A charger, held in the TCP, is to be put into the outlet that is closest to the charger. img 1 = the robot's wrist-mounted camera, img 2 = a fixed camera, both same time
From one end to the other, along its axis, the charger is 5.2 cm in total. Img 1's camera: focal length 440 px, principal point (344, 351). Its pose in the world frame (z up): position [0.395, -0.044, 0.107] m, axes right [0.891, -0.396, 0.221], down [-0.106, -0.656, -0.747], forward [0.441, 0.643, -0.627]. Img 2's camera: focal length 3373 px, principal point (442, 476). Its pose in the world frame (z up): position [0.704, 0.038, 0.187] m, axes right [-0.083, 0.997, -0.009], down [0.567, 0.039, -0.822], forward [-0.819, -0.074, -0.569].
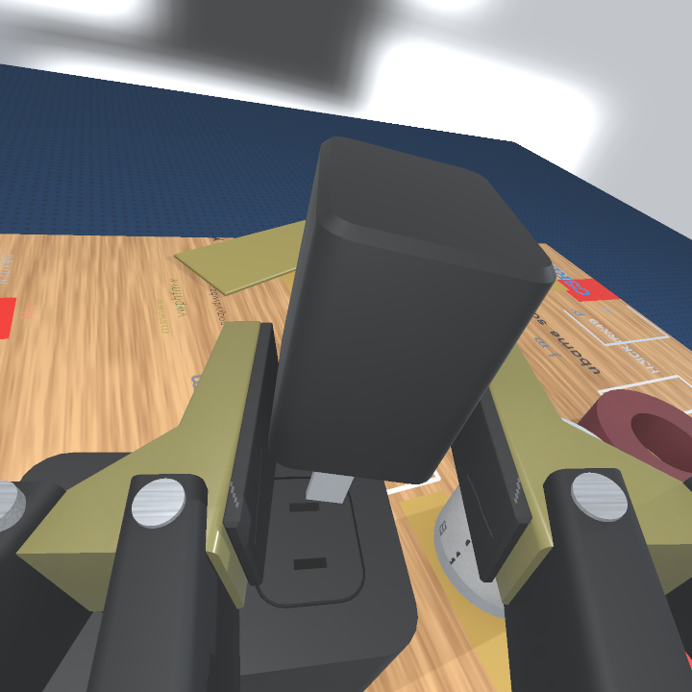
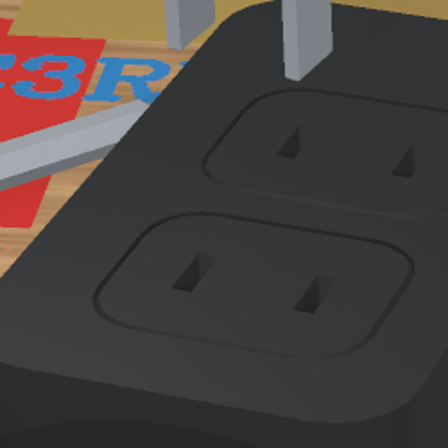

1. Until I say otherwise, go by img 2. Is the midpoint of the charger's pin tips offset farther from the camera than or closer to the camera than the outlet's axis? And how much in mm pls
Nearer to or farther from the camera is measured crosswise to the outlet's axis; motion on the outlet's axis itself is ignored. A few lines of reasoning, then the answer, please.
Img 2: tip at (250, 52), outlet at (254, 283)
Img 1: tip at (324, 467), outlet at (307, 534)
Let g be the gap along the axis, d the offset away from img 2's camera, and s the offset to the right in img 2
s ≈ 0.6 mm
In img 2 it looks 21.5 mm out along the axis: 0.85 g + 0.52 d = 21.5
In img 1 it looks 11.5 mm out along the axis: 0.48 g - 0.65 d + 0.6 s = 11.5
Solving: g = 24.6 mm, d = 1.1 mm
Final answer: 1.1 mm farther

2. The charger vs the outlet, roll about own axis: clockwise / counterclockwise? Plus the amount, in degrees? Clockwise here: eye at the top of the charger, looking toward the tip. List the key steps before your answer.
Across its tip, its midline runs from (184, 36) to (316, 69)
Matched to the outlet, that would run from (179, 41) to (321, 64)
So it's rolled about 9° clockwise
Final answer: 9° clockwise

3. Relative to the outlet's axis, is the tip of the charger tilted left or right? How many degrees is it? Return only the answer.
0°

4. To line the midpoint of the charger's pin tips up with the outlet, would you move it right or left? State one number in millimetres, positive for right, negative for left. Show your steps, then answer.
Tip at (250, 52), outlet at (254, 283)
Gap along the axis ≈ 24.7 mm
Pushed straight in, it lands at (260, 278)
Its miss has a component of 6.0 px right
Scale that way ≈ 10.26 px/mm
Offset = 6.0 / 10.26 = 0.6 mm
Final answer: -0.6

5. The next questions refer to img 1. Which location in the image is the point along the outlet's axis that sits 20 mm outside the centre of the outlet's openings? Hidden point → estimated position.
(325, 482)

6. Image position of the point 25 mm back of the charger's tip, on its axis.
(360, 367)

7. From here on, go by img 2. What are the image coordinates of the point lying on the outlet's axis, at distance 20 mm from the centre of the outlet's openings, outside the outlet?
(246, 101)

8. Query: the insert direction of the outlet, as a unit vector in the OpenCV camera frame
[0.01, 0.82, 0.57]

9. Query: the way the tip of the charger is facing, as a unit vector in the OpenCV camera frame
[0.01, 0.81, 0.59]

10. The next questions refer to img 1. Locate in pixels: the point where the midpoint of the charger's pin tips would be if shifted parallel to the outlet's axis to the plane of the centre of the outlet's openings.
(302, 533)
